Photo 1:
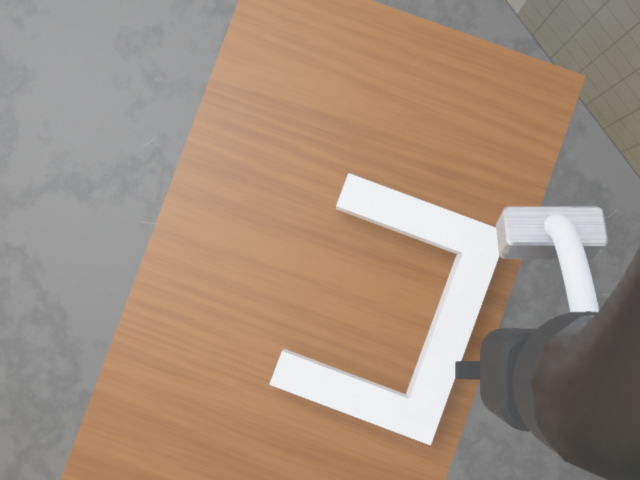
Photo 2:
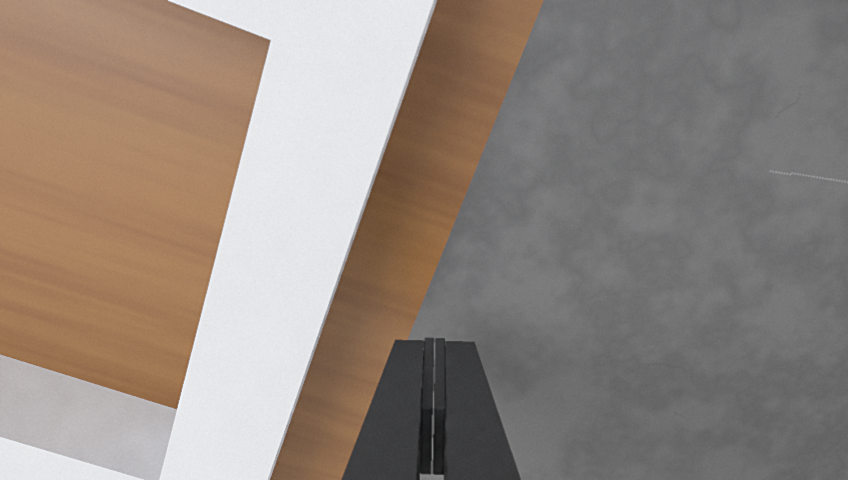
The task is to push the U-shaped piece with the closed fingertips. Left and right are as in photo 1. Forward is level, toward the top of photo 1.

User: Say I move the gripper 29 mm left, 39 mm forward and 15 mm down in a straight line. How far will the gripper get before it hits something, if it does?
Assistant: About 20 mm
